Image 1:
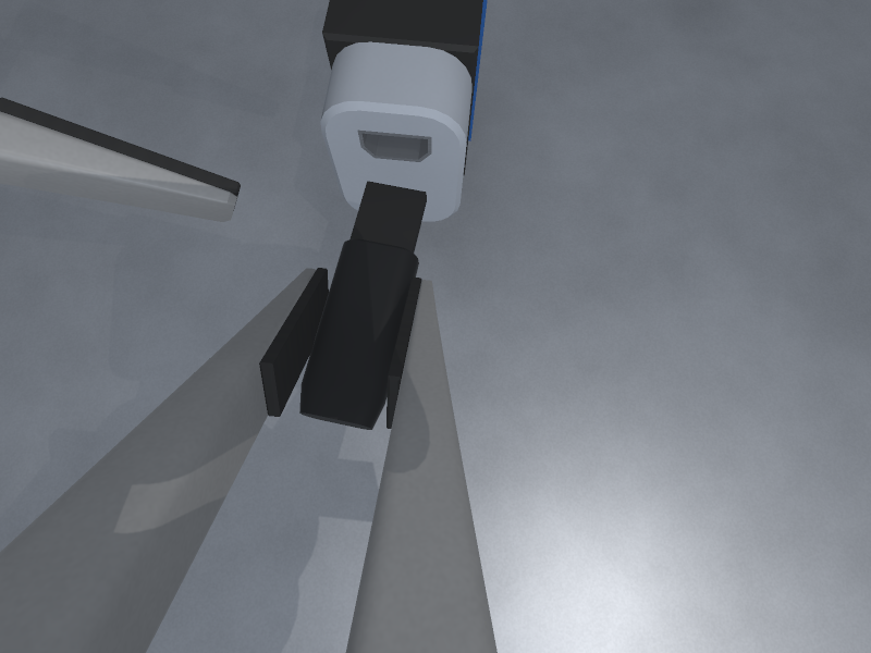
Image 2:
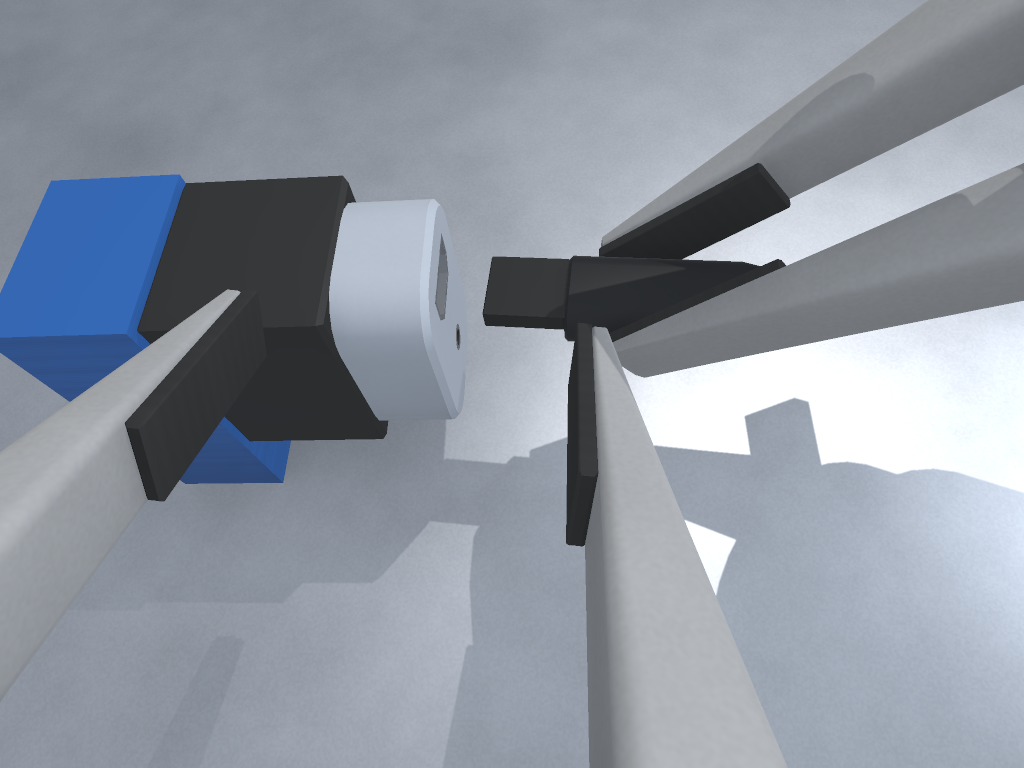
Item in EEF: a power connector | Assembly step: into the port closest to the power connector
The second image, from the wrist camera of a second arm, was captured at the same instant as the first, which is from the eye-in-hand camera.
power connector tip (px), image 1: [397, 194]
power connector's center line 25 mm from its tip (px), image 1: [373, 283]
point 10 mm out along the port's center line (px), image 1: [390, 182]
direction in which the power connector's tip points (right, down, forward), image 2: [-0.99, -0.06, 0.14]
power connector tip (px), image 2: [489, 294]

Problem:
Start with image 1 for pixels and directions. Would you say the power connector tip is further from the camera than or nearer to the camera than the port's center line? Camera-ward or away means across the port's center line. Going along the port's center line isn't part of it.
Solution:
further

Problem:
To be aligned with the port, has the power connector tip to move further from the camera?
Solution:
no
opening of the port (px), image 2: [442, 281]
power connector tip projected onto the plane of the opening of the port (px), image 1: [402, 164]
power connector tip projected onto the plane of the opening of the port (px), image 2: [448, 296]
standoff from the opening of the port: 8.8 mm
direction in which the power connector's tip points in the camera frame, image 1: [0.20, -0.93, 0.31]
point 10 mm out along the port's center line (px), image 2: [491, 280]
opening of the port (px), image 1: [395, 147]
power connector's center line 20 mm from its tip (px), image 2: [583, 298]

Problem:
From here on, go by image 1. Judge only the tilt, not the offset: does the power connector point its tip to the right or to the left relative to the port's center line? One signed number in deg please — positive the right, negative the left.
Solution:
6

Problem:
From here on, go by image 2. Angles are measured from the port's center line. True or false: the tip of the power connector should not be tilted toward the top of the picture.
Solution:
True

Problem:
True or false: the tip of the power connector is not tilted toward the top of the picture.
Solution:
False
